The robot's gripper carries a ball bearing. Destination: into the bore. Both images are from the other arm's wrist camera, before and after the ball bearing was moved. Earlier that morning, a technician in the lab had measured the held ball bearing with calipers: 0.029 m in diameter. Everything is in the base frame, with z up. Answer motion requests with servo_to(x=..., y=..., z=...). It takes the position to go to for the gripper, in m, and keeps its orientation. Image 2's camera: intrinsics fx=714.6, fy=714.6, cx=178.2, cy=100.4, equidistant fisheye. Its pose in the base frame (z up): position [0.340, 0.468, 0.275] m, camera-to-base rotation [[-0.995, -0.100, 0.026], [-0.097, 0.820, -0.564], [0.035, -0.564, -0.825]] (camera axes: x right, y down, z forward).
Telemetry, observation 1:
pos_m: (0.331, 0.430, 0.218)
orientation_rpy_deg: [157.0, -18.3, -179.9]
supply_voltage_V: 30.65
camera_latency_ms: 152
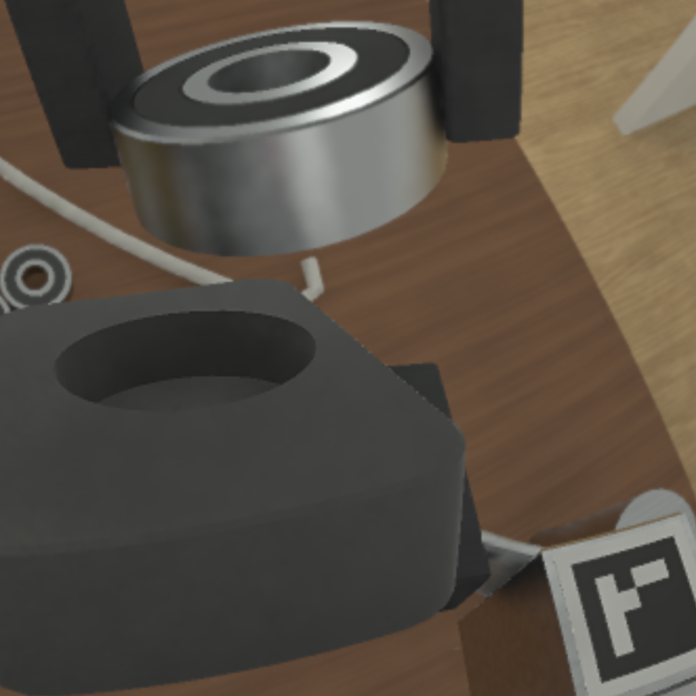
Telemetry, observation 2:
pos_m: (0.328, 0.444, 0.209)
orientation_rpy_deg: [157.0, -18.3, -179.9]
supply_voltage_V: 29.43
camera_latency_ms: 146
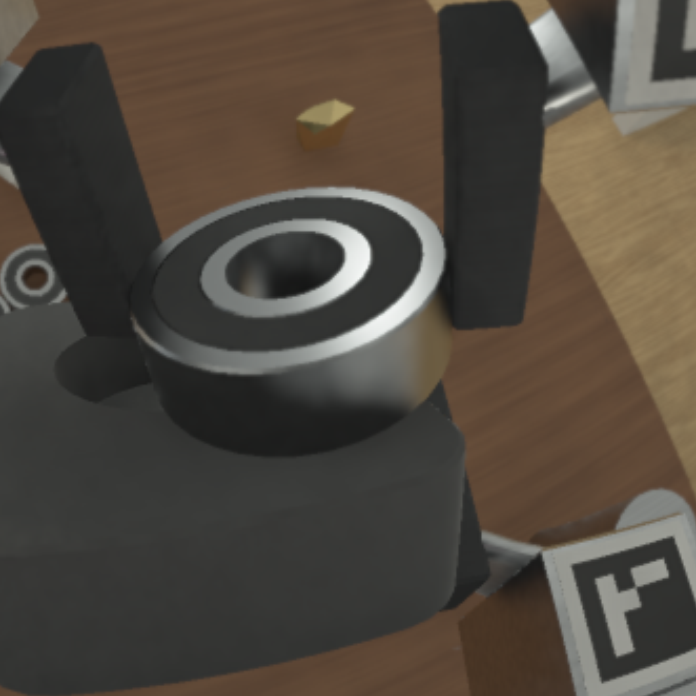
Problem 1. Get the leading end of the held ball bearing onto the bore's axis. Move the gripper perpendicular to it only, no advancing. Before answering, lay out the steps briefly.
Now at (0.328, 0.444, 0.209)
Move by (0.012, -0.006, -0.011)
x: 0.328 + 0.012 = 0.340
y: 0.444 - 0.006 = 0.438
z: 0.209 - 0.011 = 0.198
Answer: servo_to(x=0.340, y=0.438, z=0.198)
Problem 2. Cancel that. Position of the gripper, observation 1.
(0.331, 0.430, 0.218)
